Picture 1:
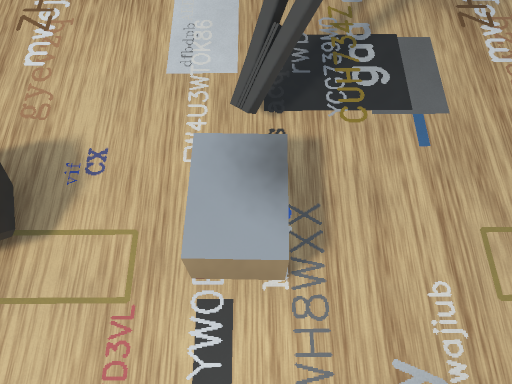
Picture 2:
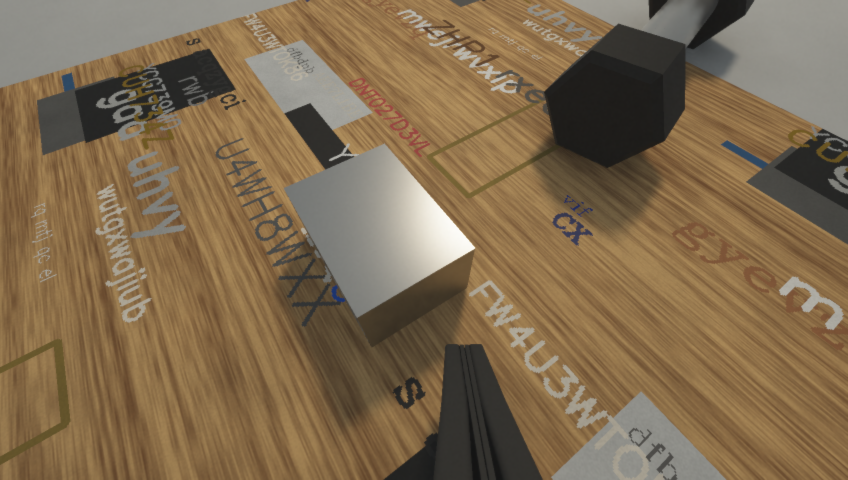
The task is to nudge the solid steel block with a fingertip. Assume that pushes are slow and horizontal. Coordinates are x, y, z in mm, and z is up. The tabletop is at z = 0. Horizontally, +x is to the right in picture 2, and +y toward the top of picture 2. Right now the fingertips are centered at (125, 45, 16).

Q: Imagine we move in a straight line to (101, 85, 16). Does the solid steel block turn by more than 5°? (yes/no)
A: no
